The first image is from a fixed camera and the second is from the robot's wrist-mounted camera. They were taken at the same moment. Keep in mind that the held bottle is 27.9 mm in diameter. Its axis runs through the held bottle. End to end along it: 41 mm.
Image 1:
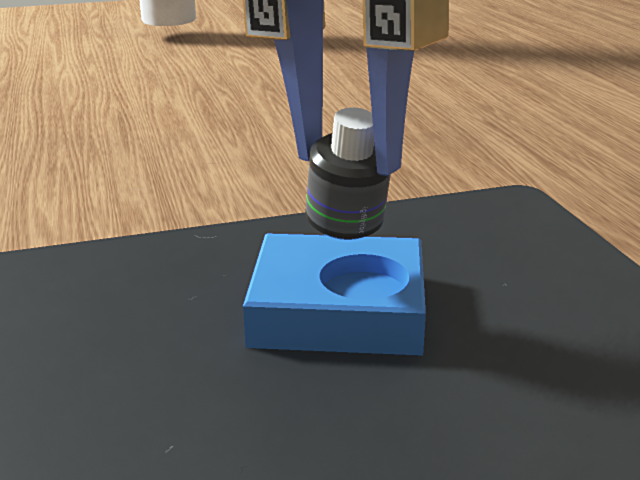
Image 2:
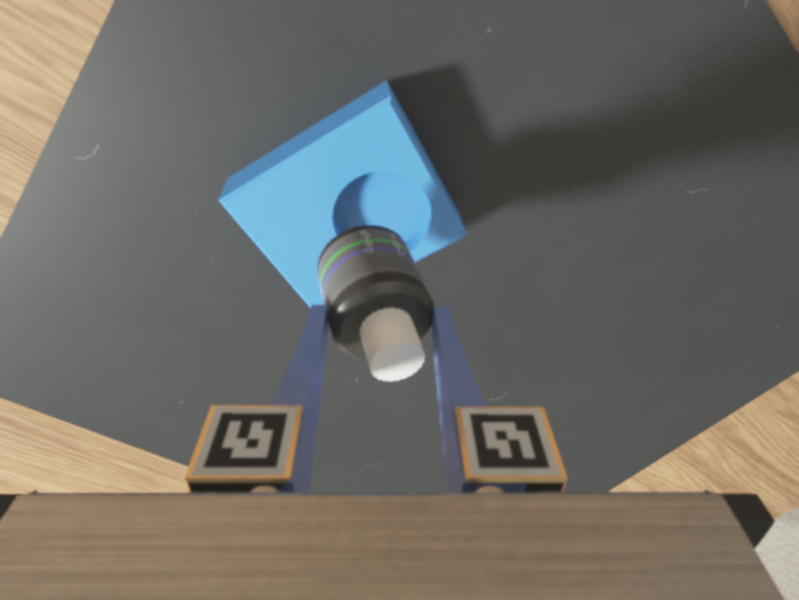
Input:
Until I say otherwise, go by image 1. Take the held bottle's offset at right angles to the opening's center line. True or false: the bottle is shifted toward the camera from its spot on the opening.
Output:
False
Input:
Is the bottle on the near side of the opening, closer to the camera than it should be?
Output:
No
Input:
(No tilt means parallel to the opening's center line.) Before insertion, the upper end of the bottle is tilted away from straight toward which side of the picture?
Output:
Right
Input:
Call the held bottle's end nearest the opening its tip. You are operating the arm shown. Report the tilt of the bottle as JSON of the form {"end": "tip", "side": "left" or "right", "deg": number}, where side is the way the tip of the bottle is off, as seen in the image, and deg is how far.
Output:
{"end": "tip", "side": "left", "deg": 5}
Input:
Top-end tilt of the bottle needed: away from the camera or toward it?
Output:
The top end needs tilting 10° away from the camera.
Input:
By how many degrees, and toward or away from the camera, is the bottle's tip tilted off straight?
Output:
10 degrees, away from the camera.
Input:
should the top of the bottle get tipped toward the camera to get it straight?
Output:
no
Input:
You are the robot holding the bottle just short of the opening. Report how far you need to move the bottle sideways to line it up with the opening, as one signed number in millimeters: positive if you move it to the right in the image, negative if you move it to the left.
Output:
+7.5 mm
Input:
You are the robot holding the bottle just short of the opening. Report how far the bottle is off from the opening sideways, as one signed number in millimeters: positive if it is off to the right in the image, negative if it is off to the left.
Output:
-7.5 mm
